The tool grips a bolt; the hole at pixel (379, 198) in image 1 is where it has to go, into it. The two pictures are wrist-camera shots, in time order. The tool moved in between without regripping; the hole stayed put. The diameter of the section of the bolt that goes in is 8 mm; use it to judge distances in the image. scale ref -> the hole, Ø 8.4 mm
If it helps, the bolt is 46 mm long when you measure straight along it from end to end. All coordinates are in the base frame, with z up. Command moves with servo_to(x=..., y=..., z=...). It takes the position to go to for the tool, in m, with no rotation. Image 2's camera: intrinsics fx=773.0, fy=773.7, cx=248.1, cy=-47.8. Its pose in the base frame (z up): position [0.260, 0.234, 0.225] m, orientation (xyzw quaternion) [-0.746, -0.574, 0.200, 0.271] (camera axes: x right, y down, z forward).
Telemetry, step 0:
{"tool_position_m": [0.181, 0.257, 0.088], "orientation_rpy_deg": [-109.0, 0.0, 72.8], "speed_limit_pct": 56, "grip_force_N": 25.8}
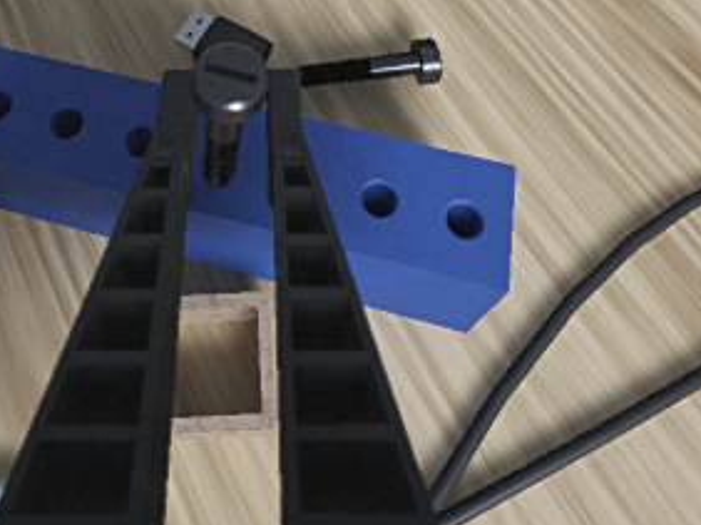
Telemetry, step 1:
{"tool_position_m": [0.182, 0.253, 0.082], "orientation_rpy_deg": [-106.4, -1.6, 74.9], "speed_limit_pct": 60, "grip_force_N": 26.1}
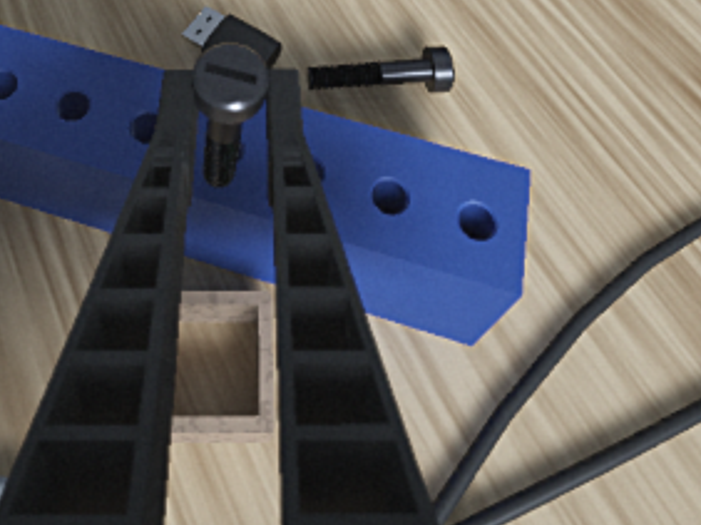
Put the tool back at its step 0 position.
servo_to(x=0.181, y=0.257, z=0.088)

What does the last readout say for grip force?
26.1 N
